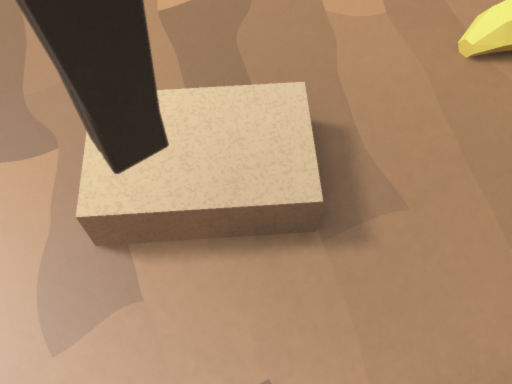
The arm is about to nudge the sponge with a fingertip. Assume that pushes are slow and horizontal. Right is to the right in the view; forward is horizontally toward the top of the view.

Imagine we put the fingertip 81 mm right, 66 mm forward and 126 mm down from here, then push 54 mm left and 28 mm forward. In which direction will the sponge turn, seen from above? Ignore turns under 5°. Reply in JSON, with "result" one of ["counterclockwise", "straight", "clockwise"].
{"result": "counterclockwise"}
